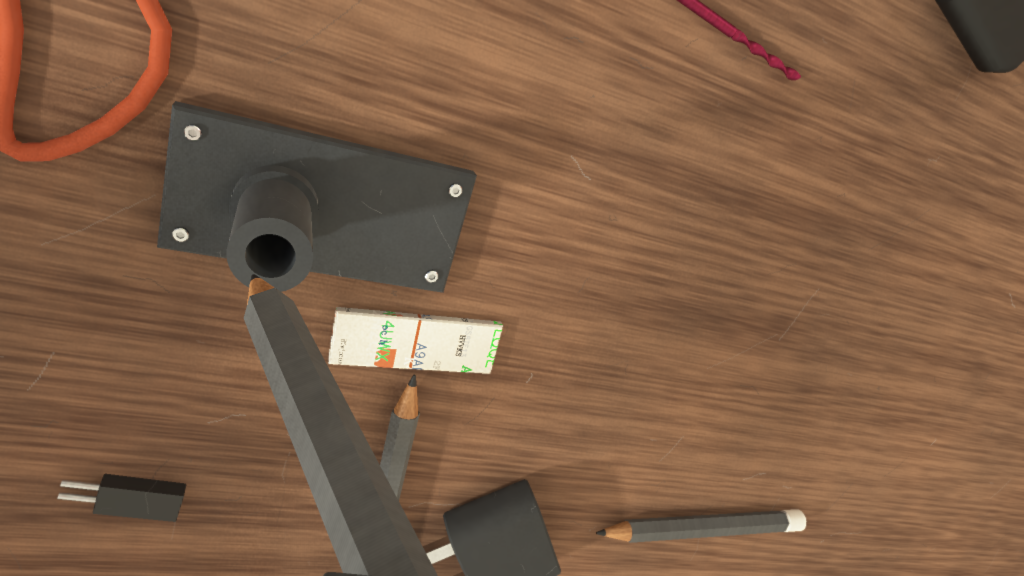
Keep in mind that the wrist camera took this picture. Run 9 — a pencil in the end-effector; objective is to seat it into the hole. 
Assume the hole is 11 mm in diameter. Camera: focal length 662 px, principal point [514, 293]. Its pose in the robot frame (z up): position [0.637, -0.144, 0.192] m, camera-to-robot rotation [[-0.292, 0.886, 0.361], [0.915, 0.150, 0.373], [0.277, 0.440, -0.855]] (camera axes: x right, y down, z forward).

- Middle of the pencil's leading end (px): [253, 276]
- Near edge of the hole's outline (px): [273, 234]
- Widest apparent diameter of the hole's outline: 51 px
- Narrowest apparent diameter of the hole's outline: 43 px
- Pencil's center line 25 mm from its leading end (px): [280, 335]
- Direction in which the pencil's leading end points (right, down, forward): [-0.49, -0.46, 0.74]
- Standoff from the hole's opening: 11.5 mm
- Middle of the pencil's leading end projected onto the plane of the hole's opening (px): [256, 255]
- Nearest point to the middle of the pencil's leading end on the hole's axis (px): [268, 277]

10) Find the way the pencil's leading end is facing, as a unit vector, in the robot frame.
[0.00, -0.24, -0.97]

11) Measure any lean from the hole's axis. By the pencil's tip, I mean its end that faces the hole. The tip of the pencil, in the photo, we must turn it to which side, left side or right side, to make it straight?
right

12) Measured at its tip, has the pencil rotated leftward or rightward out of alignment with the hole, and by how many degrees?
Leftward, 14°

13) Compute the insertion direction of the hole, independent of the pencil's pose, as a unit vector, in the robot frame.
[0.00, 0.00, -1.00]

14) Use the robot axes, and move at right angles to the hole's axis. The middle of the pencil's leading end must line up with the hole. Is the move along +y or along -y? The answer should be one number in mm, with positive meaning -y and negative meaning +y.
-3.0

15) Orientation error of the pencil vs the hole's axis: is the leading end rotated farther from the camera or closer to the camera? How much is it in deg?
0°

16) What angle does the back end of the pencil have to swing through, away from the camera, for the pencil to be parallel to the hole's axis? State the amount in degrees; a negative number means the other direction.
0

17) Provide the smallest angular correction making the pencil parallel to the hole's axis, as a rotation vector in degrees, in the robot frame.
[14, 0, 0]
